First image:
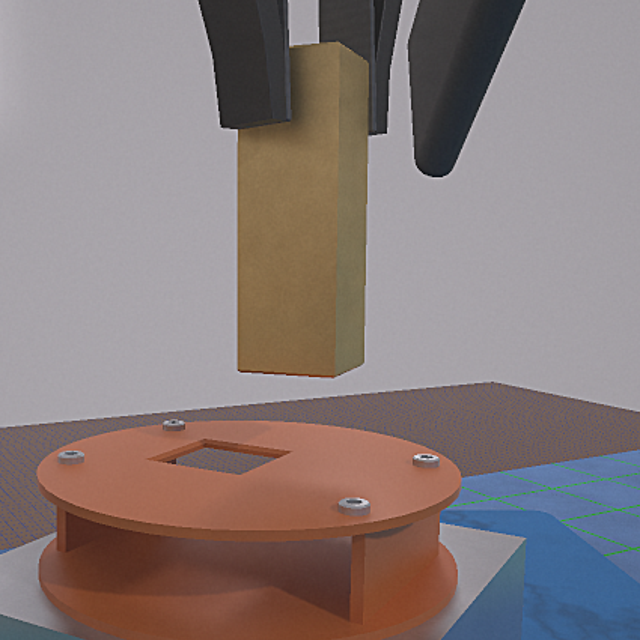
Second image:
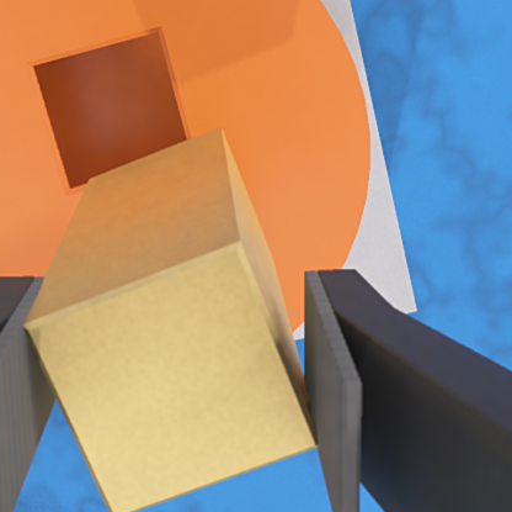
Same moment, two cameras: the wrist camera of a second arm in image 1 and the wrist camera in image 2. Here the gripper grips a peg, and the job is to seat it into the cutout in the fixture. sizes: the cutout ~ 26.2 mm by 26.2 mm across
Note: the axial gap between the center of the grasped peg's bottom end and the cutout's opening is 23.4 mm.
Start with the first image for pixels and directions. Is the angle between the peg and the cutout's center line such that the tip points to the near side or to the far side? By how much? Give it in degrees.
near side, 1°

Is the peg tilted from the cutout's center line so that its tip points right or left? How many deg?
0°

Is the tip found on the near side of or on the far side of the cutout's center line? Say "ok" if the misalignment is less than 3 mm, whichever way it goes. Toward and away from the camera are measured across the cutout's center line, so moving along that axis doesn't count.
ok

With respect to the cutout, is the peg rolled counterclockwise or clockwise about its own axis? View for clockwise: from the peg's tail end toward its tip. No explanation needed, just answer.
counterclockwise

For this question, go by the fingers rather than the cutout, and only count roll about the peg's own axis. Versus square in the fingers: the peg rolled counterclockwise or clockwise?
counterclockwise
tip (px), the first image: (302, 368)
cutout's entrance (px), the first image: (220, 455)
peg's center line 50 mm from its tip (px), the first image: (304, 173)
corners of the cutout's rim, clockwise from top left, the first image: (150, 459), (205, 439), (288, 451), (238, 473)
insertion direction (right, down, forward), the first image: [-0.01, 0.99, 0.12]
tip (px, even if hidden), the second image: (181, 216)
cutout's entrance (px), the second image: (112, 113)
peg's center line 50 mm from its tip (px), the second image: (177, 304)
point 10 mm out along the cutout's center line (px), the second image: (108, 121)
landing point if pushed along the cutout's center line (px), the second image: (182, 187)
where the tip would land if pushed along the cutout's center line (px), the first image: (300, 457)

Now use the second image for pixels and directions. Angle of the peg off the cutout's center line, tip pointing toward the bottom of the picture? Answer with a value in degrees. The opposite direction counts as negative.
1
